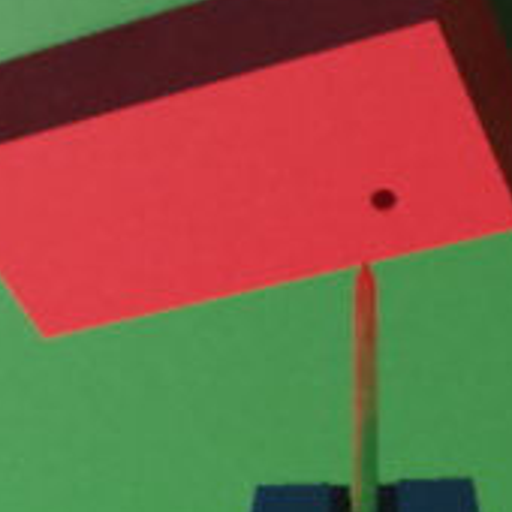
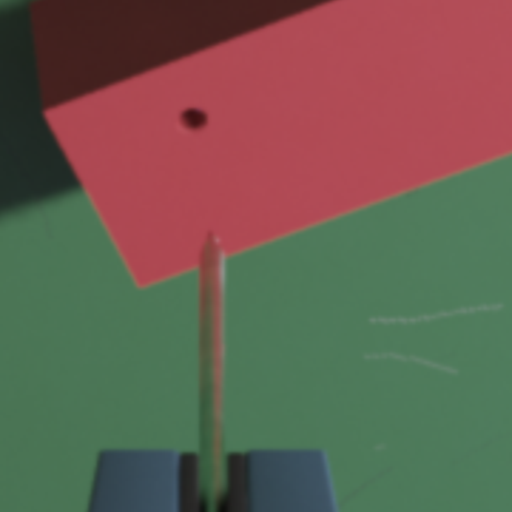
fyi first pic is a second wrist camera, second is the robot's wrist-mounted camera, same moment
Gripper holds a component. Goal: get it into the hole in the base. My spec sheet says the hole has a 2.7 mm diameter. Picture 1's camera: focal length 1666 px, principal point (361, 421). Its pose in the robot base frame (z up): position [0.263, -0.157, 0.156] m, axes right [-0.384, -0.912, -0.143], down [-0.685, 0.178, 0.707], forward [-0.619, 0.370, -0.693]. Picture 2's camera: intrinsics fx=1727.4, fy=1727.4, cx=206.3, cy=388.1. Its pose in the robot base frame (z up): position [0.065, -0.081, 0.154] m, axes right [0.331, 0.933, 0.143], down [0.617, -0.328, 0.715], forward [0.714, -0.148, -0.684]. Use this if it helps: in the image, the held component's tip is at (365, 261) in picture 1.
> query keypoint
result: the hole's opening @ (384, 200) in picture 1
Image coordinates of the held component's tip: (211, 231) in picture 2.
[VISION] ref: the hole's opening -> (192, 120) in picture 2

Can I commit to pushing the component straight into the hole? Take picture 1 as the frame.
No. Tilt the component's rear end 8.1 deg left, pivoting on its tip. Move the component 0.6 mm right and 2.8 mm away from the camera. Then slide it straight in.
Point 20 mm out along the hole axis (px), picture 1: (357, 329)
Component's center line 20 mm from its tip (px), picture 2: (211, 382)
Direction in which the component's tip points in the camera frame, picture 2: [0.00, -0.72, 0.70]
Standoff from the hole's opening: 13.3 mm
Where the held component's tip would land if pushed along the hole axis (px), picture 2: (191, 144)
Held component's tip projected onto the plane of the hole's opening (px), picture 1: (383, 178)
